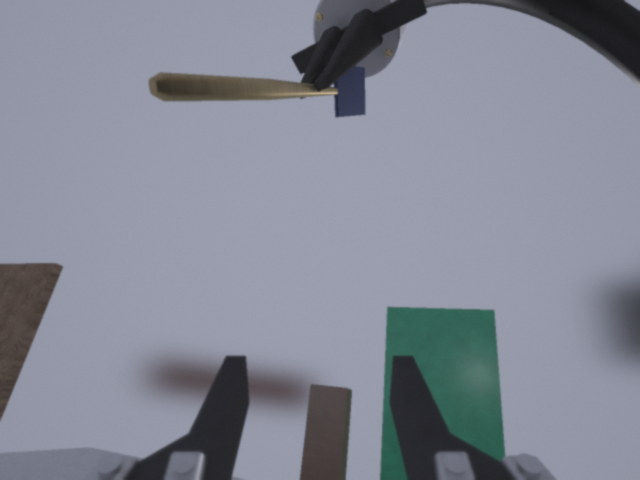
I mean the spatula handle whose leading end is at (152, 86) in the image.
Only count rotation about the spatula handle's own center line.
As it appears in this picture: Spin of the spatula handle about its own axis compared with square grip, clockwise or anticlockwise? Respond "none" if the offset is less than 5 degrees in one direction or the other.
Clockwise
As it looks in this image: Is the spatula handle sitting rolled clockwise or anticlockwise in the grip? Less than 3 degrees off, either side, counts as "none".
Clockwise
